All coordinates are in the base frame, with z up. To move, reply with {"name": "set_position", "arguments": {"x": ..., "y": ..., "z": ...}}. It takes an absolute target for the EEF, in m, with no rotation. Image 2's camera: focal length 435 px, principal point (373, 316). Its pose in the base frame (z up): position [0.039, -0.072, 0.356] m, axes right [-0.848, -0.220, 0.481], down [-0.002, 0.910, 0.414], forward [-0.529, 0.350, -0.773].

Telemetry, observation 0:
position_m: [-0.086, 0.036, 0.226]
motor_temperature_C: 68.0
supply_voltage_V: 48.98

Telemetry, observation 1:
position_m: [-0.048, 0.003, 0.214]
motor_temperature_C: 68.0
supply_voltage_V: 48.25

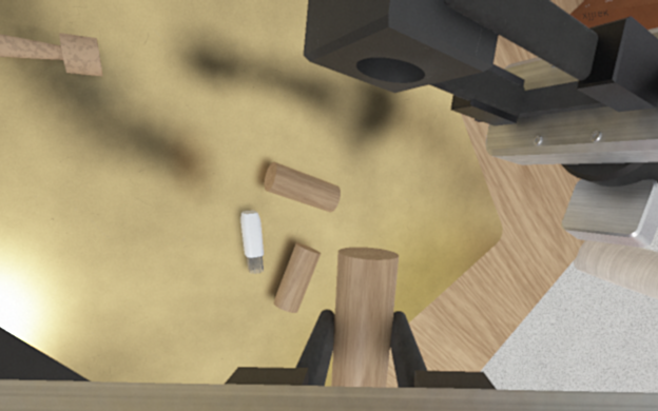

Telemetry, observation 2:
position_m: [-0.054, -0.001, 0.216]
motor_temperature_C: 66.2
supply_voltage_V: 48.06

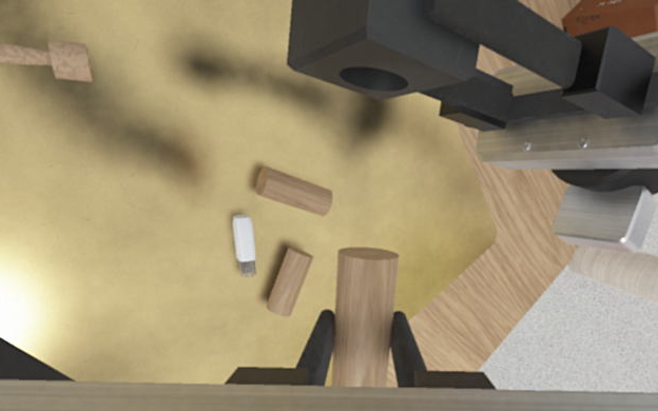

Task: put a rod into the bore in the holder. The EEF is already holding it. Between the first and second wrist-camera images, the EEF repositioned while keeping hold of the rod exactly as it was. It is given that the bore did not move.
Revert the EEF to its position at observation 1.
{"name": "set_position", "arguments": {"x": -0.048, "y": 0.003, "z": 0.214}}
